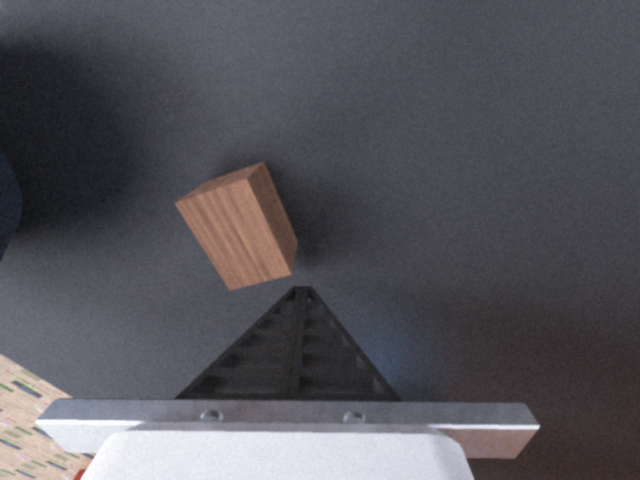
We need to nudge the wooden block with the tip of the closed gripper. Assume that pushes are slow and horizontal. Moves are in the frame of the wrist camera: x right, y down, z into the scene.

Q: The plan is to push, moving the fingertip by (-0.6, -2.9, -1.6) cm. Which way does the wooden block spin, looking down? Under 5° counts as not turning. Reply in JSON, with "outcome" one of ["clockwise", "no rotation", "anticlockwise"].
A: {"outcome": "anticlockwise"}

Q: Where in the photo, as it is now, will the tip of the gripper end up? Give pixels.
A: (285, 225)

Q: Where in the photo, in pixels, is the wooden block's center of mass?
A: (247, 225)

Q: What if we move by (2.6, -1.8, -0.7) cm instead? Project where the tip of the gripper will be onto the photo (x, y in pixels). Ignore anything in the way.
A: (362, 251)

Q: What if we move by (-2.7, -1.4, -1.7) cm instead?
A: (229, 262)

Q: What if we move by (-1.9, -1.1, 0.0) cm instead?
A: (261, 265)

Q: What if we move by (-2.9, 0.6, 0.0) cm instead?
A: (238, 301)
